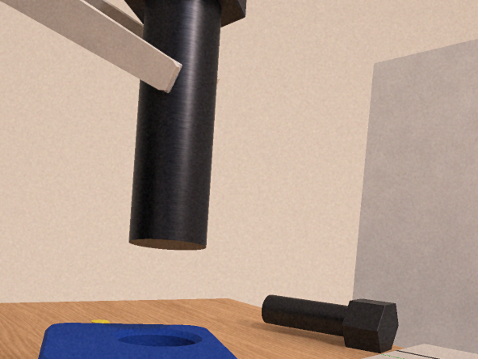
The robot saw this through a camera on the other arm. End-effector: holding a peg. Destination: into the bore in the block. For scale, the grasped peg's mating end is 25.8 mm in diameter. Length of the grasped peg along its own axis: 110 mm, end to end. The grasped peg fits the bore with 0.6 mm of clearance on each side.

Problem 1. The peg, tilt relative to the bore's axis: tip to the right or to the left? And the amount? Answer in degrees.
left, 1.2 degrees

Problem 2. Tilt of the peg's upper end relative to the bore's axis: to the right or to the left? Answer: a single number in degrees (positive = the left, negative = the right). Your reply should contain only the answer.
-1.2
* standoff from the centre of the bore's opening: 31.4 mm
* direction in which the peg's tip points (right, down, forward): [-0.06, 1.00, -0.03]
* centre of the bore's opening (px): (157, 336)
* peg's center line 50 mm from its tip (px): (177, 95)
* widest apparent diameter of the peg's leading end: 78 px
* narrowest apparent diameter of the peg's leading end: 10 px
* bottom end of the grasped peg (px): (167, 245)
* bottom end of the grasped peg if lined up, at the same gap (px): (161, 244)

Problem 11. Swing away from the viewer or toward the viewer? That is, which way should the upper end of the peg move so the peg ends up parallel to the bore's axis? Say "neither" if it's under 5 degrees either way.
toward

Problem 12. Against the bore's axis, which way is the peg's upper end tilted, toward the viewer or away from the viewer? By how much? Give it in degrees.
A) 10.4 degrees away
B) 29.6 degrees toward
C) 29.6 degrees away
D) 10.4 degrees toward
A
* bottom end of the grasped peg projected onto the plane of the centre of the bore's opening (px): (163, 337)
